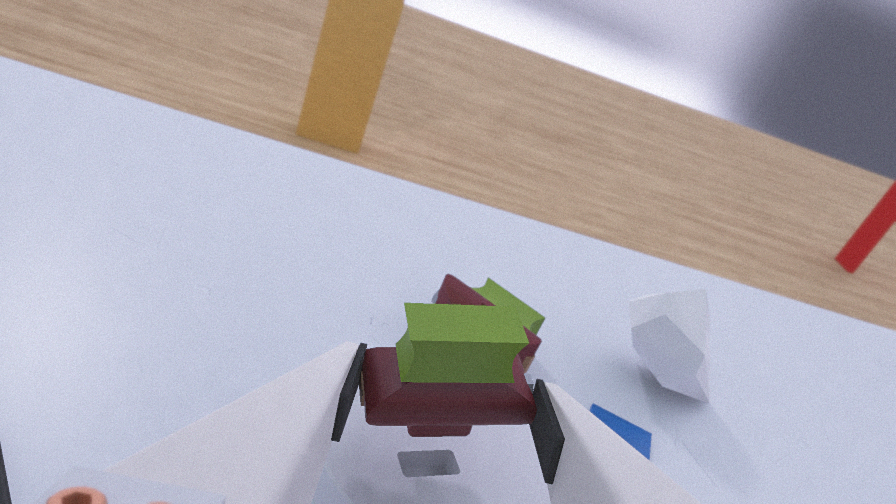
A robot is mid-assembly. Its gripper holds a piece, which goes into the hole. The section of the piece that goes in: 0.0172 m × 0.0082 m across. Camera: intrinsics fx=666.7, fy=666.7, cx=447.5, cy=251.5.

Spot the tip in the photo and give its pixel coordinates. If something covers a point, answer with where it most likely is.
(437, 425)
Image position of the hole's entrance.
(428, 463)
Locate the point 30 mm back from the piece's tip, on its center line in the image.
(459, 344)
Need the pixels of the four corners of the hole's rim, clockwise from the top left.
(396, 451), (452, 449), (461, 474), (403, 477)
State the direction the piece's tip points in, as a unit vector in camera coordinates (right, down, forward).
[-0.19, 0.80, 0.57]
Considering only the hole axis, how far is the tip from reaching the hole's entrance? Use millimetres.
11.8 mm
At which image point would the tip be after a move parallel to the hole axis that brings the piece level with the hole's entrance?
(423, 453)
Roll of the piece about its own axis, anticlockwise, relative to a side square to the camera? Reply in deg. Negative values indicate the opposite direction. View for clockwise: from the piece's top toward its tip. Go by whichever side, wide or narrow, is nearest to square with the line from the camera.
21
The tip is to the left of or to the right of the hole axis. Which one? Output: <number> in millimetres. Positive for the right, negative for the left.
-2.6
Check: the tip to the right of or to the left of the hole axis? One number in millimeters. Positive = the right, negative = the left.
-2.6
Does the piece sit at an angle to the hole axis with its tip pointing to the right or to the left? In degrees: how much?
Right, 7°
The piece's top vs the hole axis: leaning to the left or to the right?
Left
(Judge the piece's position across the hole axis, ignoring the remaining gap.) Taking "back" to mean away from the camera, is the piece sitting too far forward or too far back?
too far back
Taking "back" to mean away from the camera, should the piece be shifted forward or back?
forward
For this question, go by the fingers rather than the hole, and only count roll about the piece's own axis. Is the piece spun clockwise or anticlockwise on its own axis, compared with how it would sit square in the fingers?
Anticlockwise
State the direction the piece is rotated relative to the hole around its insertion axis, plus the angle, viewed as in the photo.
clockwise, 9°
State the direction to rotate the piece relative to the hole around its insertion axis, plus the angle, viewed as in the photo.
counterclockwise, 9°
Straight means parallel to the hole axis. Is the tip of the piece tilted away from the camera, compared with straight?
Yes
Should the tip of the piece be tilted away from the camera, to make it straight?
No
